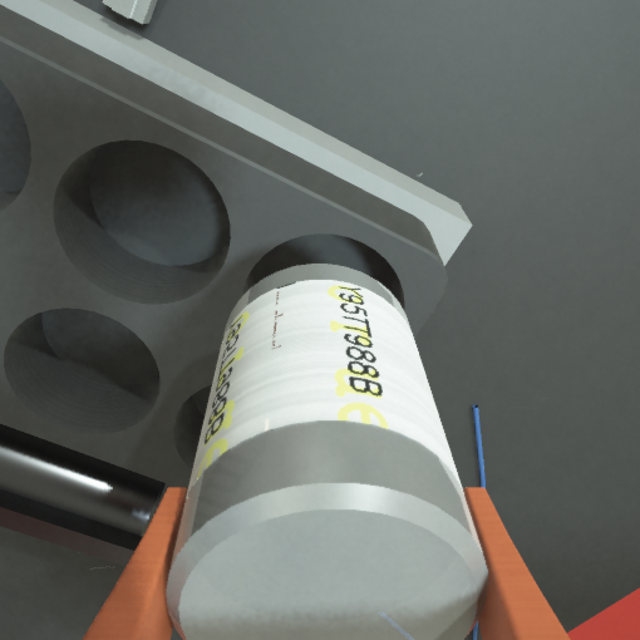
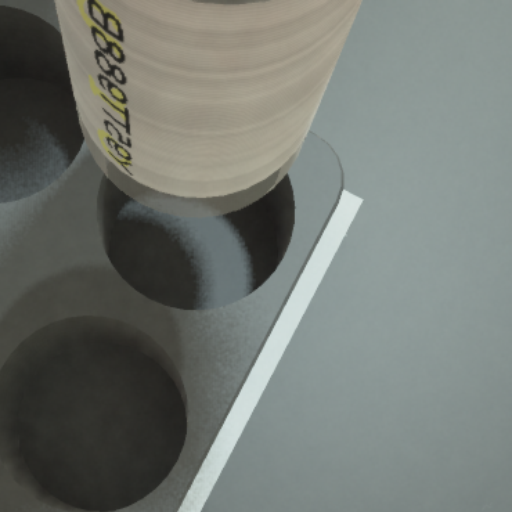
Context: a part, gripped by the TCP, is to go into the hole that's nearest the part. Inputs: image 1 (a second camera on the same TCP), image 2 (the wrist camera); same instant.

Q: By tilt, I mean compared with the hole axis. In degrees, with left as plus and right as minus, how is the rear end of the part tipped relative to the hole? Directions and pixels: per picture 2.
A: -2°

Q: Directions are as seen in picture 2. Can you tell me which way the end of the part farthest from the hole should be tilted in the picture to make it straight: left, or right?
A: Left

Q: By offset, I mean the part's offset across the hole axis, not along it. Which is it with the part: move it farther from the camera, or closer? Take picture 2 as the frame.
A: Move it closer to the camera, 6.6 mm.

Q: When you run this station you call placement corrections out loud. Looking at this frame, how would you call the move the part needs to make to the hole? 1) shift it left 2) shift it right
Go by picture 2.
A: 2

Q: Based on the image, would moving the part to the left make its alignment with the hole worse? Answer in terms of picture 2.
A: Yes

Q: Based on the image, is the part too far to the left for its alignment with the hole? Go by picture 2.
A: Yes
